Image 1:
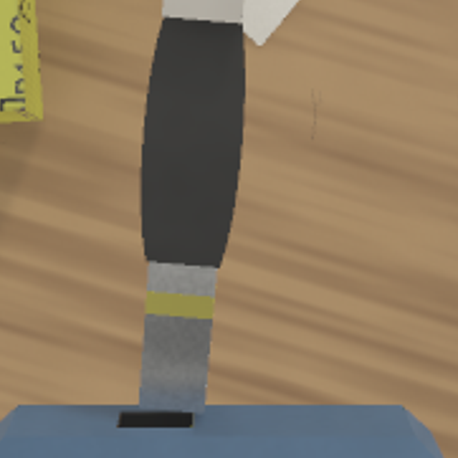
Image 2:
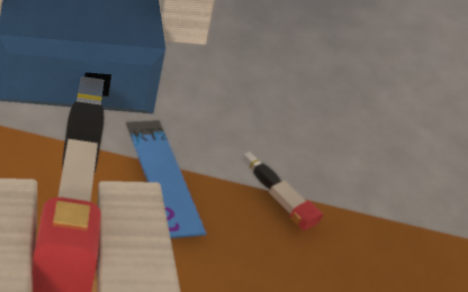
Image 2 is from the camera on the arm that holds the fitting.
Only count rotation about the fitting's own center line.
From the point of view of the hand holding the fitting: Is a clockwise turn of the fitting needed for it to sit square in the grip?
no
